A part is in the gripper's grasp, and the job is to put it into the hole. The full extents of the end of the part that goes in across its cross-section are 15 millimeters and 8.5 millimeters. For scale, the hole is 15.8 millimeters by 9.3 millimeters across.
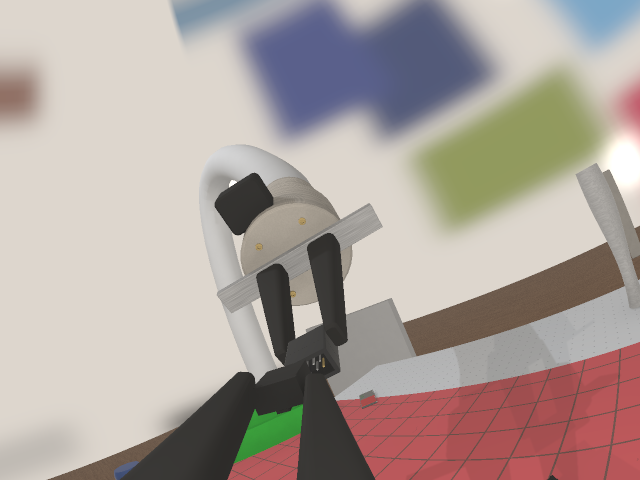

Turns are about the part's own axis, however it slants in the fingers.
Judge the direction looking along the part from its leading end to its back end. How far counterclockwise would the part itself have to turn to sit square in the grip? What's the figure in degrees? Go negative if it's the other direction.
+21

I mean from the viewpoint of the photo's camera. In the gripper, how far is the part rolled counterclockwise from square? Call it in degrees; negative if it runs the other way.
+21
